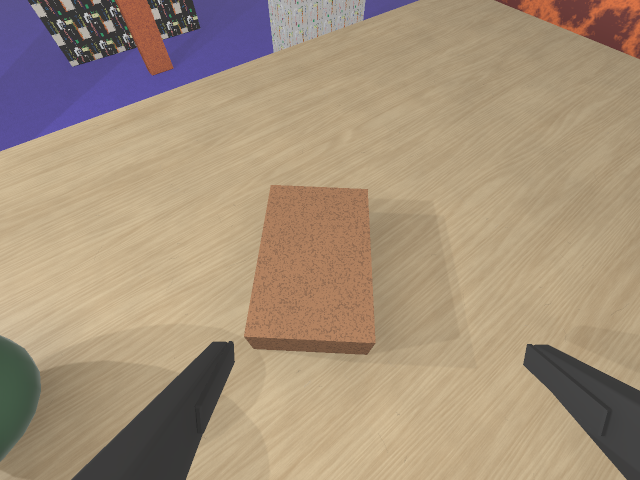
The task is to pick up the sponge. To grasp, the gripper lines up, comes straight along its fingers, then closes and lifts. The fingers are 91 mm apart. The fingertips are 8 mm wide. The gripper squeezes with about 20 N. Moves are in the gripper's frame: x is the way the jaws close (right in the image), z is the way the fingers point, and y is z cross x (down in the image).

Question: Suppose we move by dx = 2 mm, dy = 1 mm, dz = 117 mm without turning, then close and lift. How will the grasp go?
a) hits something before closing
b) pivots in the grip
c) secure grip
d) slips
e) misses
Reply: a

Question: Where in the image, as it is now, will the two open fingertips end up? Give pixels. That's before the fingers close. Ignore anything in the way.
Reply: [283, 252] and [413, 254]
